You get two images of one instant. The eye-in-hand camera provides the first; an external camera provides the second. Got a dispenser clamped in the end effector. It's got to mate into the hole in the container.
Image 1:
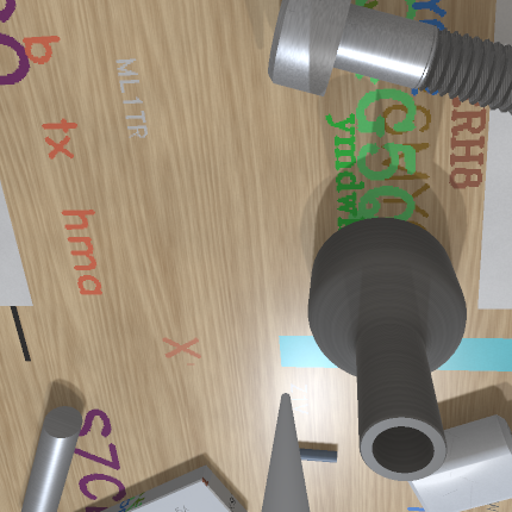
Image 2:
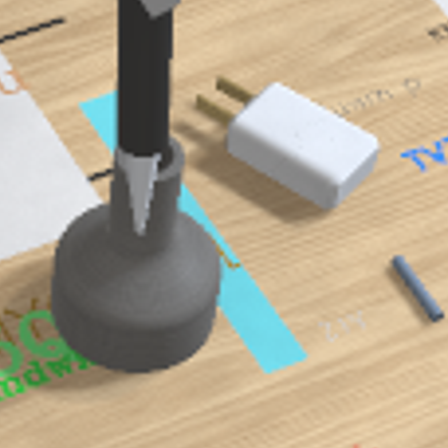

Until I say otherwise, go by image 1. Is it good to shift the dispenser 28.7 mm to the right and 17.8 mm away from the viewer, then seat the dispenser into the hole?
No. Swing the dispenser's rear end 6 deg to the left, pivoting on its tip. Then make that move, and guide it straight in.
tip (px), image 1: [285, 396]
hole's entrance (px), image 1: [402, 450]
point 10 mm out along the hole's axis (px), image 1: [407, 487]
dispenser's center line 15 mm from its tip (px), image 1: [285, 450]
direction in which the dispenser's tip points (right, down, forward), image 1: [0.00, -0.32, 0.95]
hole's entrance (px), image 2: [149, 154]
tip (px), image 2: [139, 231]
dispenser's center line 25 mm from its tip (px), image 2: [141, 169]
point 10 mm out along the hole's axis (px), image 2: [151, 132]
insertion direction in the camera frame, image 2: [0.05, 0.64, 0.76]
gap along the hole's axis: 2.7 mm
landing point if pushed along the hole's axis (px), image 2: [139, 237]
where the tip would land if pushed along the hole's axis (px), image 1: [286, 388]

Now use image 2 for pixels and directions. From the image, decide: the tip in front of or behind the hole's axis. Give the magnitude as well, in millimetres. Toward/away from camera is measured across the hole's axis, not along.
in front, 33.8 mm
